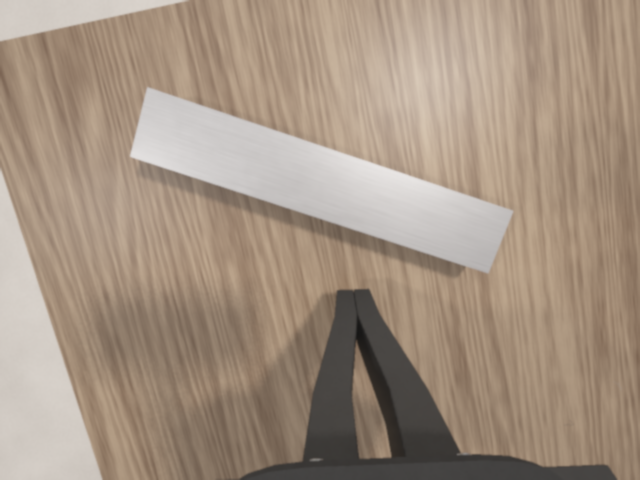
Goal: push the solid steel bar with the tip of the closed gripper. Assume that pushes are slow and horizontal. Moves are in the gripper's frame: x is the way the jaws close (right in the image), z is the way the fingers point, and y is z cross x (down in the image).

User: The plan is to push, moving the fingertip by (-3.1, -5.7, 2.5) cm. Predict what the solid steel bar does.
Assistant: It slides, and turns clockwise by about 10° (seen from above).

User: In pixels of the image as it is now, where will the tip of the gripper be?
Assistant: (277, 166)

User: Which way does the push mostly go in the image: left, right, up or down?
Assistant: up

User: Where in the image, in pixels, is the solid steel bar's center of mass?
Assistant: (324, 184)

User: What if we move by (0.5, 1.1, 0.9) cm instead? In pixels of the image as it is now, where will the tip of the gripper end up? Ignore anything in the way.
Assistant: (361, 308)

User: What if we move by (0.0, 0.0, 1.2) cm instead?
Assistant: (350, 286)

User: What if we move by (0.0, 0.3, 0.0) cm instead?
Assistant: (352, 308)

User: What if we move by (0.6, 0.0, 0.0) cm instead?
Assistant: (366, 303)

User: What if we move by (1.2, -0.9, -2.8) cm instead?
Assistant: (392, 334)
